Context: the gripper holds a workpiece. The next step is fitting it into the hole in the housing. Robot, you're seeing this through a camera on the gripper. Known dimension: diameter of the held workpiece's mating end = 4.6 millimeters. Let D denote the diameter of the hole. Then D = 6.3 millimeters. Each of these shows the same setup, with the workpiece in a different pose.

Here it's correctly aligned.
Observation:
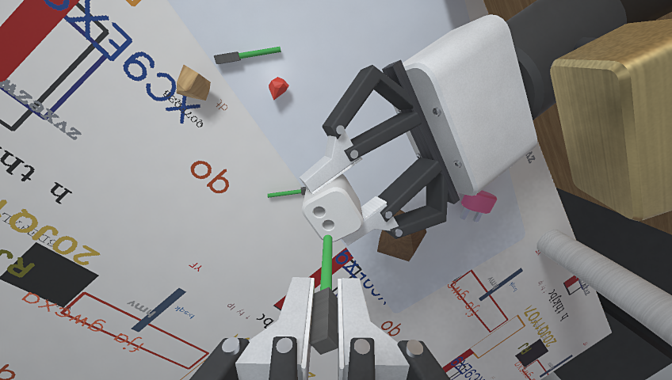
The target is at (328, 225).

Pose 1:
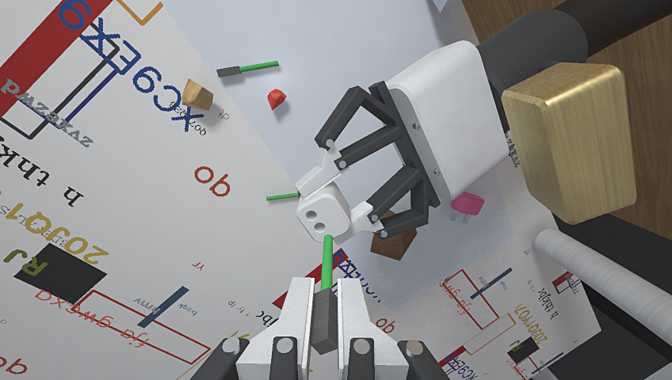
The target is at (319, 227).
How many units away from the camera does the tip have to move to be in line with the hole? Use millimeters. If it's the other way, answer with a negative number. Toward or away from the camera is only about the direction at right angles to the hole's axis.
12
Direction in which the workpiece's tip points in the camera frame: [0.00, -0.44, 0.90]

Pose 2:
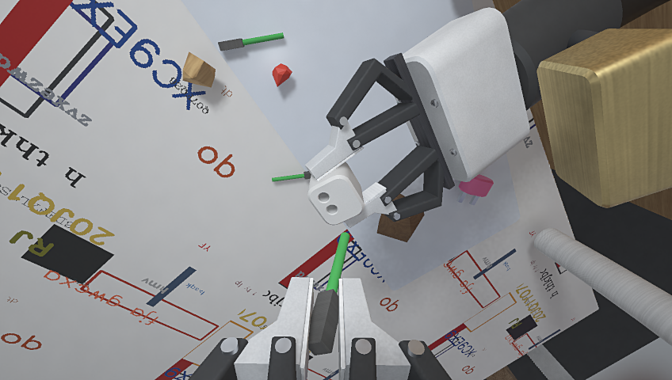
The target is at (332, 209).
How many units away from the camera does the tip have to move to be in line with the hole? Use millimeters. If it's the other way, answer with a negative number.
2
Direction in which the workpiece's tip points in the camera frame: [0.18, -0.48, 0.86]

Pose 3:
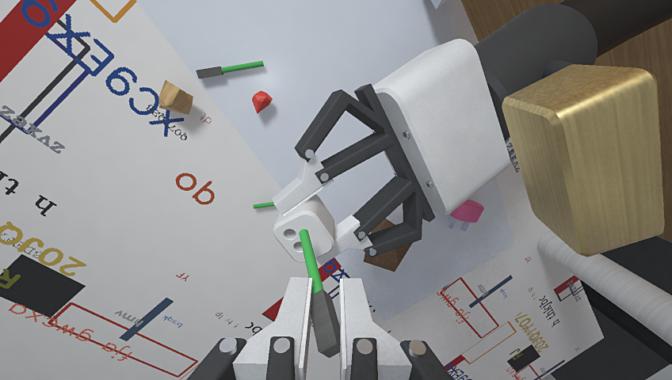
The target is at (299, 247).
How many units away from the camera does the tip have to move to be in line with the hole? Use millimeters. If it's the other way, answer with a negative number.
17
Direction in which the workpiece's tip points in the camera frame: [-0.26, -0.54, 0.80]

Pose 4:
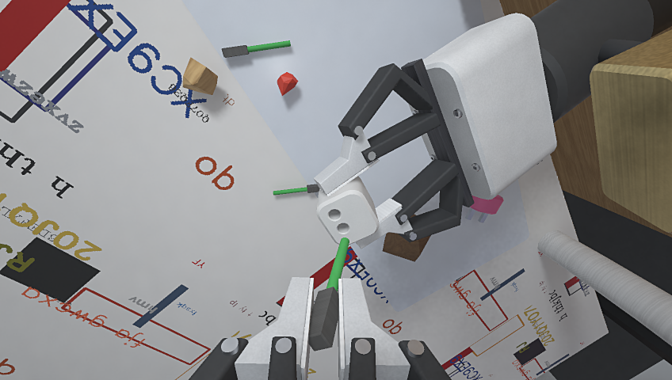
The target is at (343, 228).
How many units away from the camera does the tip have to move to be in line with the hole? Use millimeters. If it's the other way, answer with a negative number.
-2
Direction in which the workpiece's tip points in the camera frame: [0.18, -0.39, 0.90]

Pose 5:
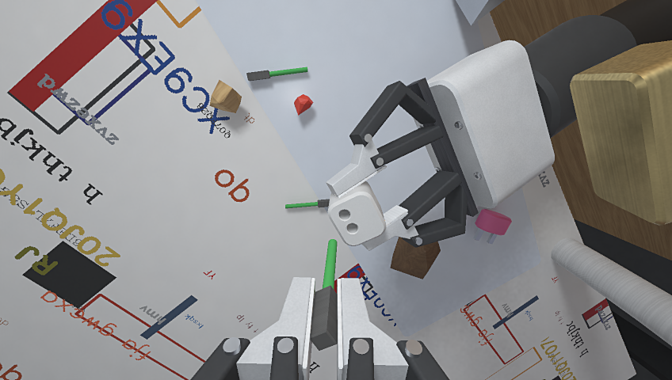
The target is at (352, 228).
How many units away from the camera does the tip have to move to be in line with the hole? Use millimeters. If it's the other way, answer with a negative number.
1
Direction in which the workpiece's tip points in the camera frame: [0.04, -0.35, 0.93]

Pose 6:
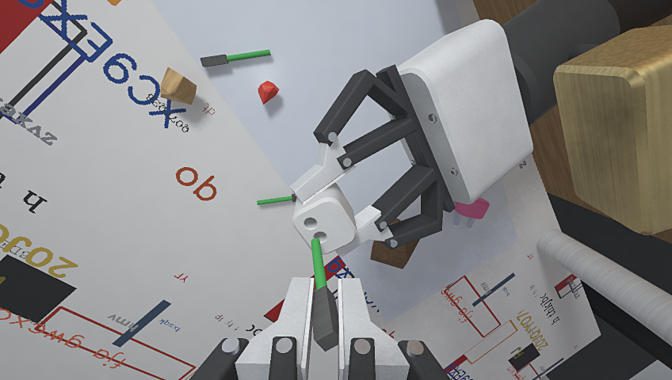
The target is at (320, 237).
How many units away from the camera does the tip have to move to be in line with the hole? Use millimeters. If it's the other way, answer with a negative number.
-1
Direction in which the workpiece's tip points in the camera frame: [-0.14, -0.37, 0.92]

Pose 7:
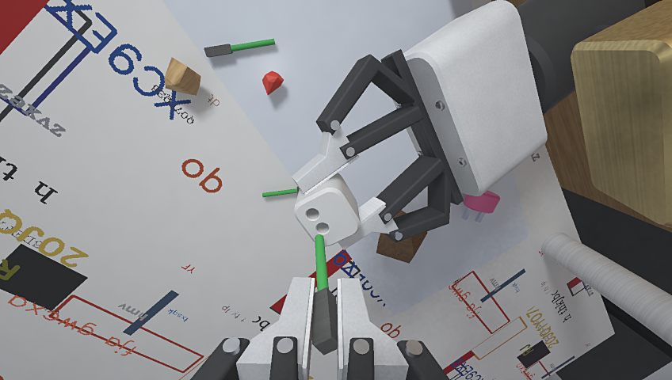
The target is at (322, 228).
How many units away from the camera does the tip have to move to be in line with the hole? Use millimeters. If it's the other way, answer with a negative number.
-4
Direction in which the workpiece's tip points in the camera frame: [-0.10, -0.44, 0.89]
